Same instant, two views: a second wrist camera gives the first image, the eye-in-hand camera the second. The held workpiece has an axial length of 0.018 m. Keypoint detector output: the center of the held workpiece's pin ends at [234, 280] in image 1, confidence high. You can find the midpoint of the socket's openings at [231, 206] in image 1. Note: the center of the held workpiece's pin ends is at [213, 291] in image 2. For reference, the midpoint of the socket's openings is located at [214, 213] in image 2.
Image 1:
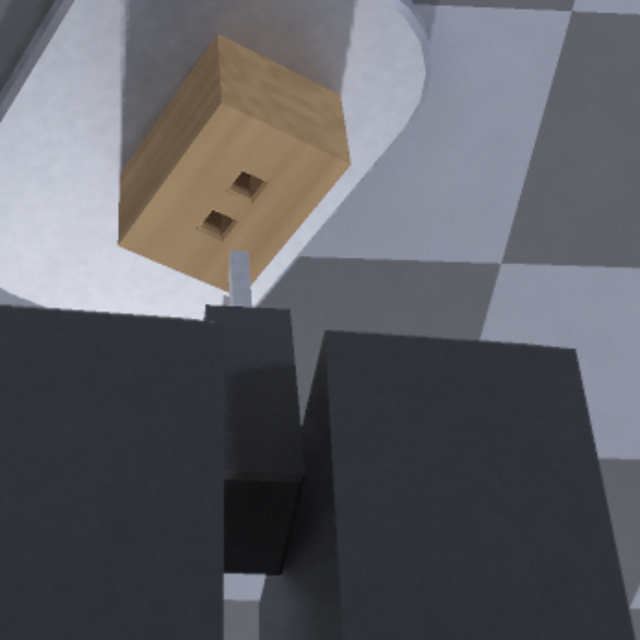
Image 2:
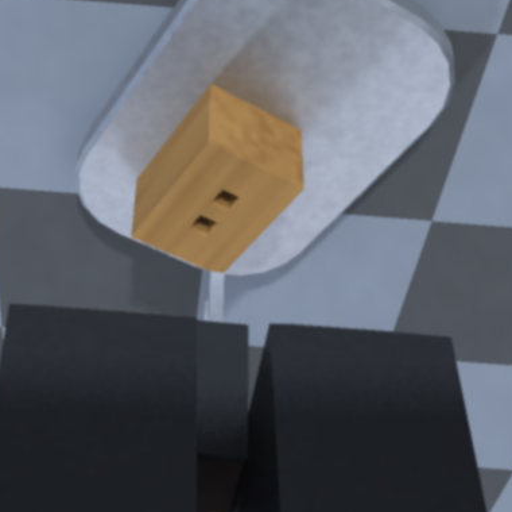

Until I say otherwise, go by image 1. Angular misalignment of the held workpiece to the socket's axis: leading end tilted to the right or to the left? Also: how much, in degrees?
0 deg

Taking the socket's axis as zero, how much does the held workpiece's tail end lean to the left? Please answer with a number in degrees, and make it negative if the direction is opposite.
0

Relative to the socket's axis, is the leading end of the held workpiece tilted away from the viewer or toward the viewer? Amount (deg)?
0 deg

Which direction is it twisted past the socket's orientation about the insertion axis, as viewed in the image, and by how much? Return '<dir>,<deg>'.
counterclockwise,25

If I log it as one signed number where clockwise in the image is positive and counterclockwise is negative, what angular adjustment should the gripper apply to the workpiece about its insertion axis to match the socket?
25°

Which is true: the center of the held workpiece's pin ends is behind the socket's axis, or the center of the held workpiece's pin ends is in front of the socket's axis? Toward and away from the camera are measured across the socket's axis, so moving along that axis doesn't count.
In front

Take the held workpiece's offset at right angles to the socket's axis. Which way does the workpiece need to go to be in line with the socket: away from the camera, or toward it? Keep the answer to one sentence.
It needs to go away from the camera.

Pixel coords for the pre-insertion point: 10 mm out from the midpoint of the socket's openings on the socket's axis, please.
[238, 318]

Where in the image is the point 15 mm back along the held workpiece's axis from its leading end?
[246, 479]

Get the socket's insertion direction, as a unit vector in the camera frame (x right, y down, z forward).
[-0.02, -0.72, 0.70]

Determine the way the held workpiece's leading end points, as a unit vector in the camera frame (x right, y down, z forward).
[-0.02, -0.72, 0.70]

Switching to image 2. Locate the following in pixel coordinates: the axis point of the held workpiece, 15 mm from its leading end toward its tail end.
[208, 450]

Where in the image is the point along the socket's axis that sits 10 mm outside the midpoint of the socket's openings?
[211, 305]

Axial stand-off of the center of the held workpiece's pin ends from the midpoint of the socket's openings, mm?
7.8 mm

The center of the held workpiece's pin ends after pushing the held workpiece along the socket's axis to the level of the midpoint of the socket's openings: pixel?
[216, 221]

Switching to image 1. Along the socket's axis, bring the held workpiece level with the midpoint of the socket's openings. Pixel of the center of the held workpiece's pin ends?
[229, 195]
